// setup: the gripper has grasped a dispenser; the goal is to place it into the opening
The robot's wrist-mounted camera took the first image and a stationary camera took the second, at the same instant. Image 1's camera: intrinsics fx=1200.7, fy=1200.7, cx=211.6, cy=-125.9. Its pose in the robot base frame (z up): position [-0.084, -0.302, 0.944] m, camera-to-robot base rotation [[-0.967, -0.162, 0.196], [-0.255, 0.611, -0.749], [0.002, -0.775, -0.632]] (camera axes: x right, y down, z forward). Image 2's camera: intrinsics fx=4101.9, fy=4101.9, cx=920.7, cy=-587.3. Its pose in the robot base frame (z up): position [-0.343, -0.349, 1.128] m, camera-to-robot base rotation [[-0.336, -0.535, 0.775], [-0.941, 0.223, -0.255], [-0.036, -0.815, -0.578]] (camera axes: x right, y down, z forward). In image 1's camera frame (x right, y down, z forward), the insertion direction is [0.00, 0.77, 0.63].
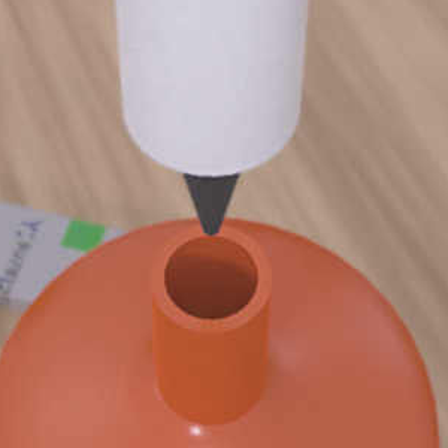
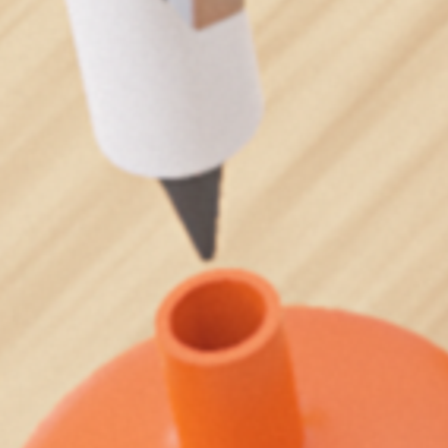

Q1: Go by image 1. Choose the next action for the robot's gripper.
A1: It's lined up and straight, so push it straight in.
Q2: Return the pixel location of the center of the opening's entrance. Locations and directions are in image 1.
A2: (211, 276)
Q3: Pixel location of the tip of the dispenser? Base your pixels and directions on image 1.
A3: (211, 228)
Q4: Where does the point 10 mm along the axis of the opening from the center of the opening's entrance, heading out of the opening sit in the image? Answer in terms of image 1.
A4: (211, 216)
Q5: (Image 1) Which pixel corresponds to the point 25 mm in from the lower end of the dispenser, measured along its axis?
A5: (211, 47)
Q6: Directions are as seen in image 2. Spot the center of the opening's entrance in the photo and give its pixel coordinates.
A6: (217, 315)
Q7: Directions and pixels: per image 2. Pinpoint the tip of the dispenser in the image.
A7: (207, 255)
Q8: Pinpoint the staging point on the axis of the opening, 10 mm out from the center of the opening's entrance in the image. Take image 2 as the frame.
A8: (203, 241)
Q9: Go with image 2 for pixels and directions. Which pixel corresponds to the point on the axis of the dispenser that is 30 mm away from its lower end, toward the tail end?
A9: (161, 20)
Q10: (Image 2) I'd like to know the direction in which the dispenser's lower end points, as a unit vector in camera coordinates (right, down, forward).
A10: [0.04, 0.82, 0.58]
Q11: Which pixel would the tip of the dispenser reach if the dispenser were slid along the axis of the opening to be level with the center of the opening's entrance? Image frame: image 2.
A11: (219, 314)
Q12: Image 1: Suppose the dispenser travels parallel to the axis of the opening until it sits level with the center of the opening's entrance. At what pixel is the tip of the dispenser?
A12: (211, 275)
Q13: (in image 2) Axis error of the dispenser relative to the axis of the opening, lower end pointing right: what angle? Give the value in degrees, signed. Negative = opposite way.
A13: 0
